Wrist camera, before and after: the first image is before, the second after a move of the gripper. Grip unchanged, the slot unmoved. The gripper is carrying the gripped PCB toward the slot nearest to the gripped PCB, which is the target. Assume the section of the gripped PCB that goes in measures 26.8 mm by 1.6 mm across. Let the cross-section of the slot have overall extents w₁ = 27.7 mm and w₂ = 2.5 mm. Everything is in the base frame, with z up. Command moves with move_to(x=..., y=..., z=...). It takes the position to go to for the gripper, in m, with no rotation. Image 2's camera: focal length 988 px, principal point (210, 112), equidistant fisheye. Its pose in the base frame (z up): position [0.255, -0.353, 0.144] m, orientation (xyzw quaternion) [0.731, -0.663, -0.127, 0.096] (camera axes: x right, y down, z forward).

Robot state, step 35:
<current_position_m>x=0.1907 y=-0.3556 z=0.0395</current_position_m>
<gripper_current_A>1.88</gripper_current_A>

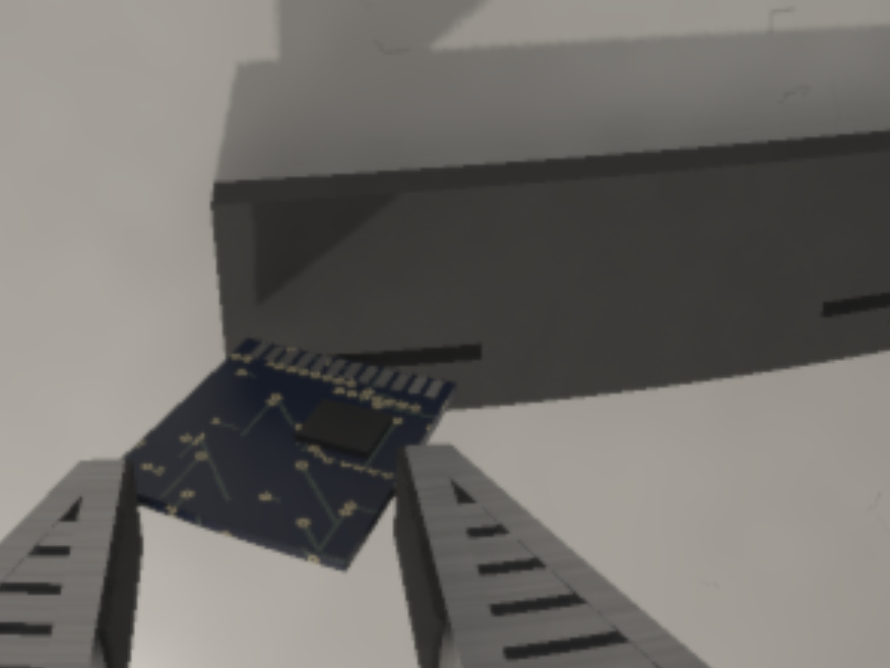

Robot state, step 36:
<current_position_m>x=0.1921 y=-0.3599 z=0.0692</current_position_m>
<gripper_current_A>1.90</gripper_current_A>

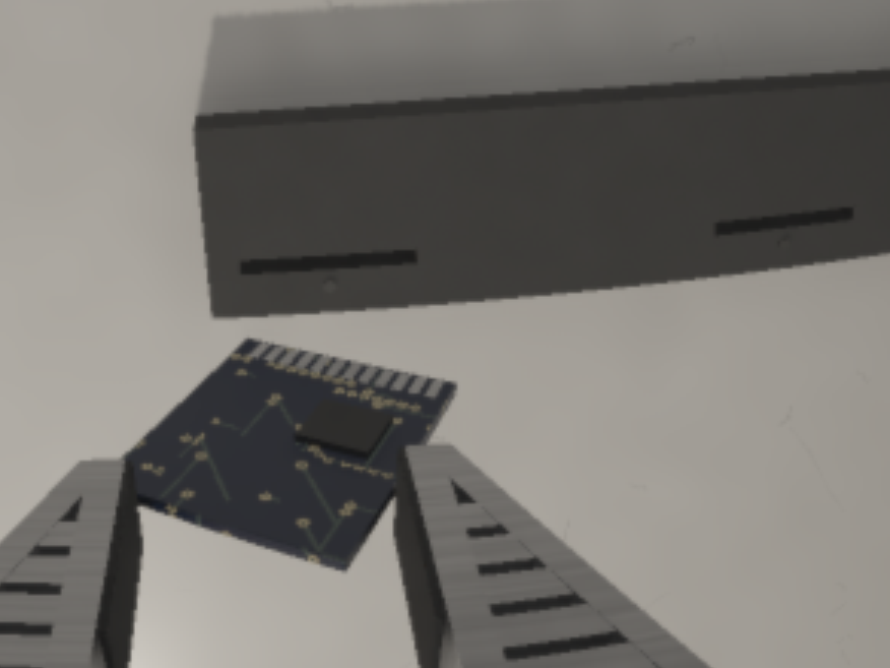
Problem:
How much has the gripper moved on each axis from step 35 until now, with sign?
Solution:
x=0.0014 y=-0.0043 z=0.0297

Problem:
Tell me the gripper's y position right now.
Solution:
-0.3599
